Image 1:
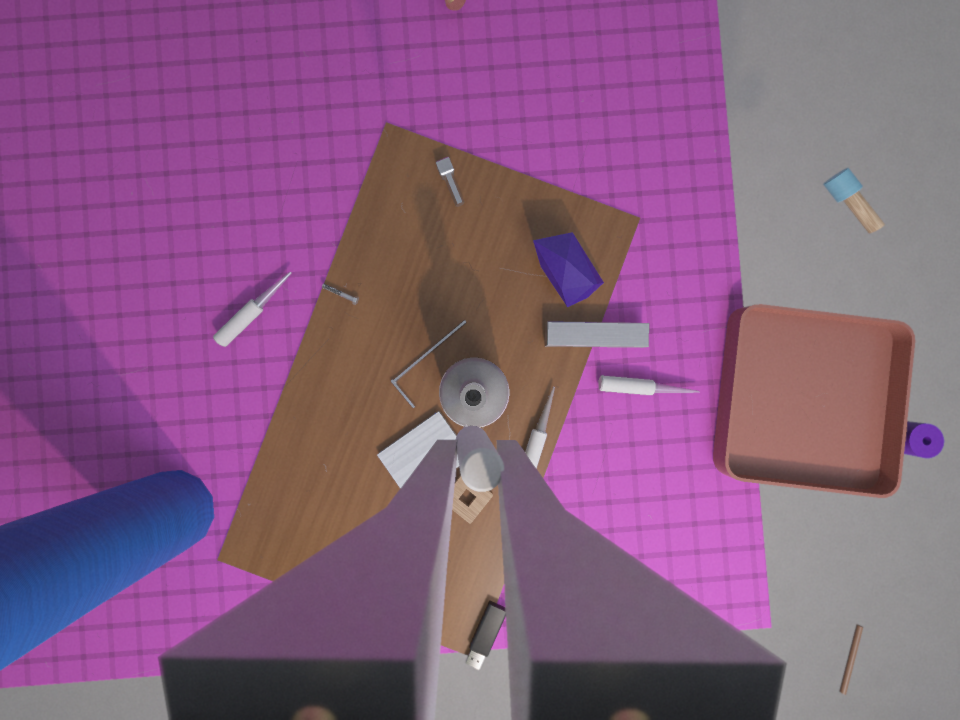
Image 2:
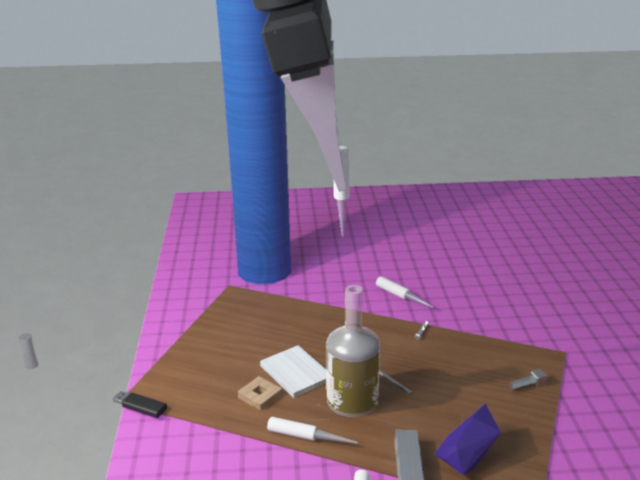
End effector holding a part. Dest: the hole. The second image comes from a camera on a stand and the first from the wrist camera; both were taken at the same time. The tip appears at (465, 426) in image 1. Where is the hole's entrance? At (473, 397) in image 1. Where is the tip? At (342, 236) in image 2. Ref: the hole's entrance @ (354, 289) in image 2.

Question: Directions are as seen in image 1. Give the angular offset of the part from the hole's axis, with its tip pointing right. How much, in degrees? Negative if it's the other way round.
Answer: -5
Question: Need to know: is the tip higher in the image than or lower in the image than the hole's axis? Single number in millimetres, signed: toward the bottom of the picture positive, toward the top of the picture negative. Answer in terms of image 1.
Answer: 10
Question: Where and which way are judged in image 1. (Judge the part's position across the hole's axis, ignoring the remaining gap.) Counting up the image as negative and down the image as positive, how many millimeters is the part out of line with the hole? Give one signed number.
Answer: +10 mm
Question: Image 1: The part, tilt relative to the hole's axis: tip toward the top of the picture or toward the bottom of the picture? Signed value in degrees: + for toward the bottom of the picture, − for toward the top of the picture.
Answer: -2
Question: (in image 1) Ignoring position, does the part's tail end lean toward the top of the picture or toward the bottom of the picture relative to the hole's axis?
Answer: down
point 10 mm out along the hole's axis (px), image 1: (473, 398)
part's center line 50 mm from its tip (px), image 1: (474, 448)
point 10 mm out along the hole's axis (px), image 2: (354, 279)
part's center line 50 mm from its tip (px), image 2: (341, 183)
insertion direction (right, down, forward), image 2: [0.01, 0.89, 0.47]
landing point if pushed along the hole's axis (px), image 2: (342, 287)
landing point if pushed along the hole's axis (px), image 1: (468, 415)
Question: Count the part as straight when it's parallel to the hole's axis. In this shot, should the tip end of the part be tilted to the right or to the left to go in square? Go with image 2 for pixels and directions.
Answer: It should be tilted to the left.
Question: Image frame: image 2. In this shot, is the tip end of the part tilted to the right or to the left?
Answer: It's tilted to the right.
